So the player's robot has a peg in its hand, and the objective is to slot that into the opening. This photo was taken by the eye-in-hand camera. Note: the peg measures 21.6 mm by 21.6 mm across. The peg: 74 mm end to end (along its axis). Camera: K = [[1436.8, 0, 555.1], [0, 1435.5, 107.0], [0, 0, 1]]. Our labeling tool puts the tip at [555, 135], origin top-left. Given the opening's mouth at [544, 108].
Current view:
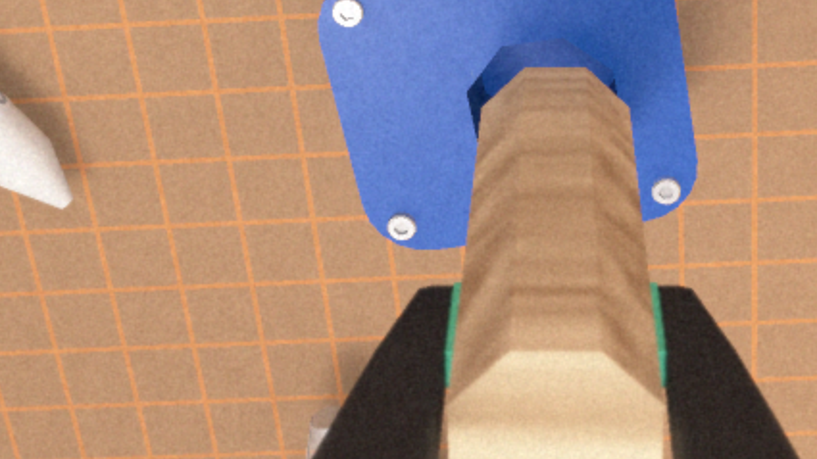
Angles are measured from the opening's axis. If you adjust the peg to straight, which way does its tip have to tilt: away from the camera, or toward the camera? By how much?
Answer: Toward the camera, 2.8 degrees

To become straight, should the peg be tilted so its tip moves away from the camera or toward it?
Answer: It should be tilted so its tip moves toward the camera.

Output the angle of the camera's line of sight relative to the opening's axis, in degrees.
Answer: 26.7 degrees

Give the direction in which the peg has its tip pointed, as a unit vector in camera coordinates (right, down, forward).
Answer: [0.00, -0.40, 0.92]

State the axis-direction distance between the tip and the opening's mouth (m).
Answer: 0.007 m

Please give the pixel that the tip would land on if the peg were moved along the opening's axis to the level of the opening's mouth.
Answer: [556, 112]
